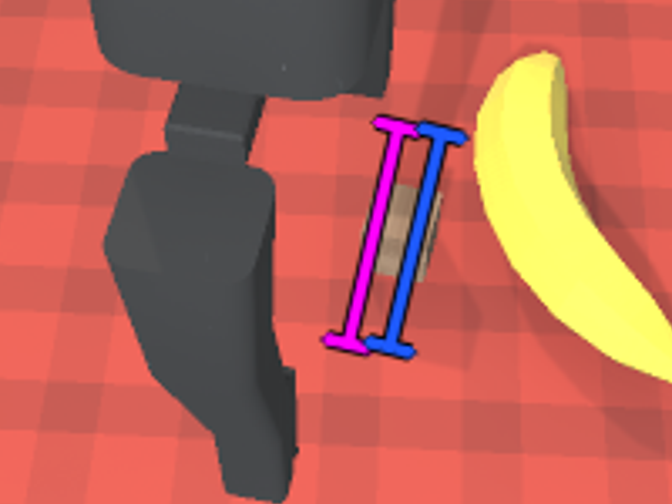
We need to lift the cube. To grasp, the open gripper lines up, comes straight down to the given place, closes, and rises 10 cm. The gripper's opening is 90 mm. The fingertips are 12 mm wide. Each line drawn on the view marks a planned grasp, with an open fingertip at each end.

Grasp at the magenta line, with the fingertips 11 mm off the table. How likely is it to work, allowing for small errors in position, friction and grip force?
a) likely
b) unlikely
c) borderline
a
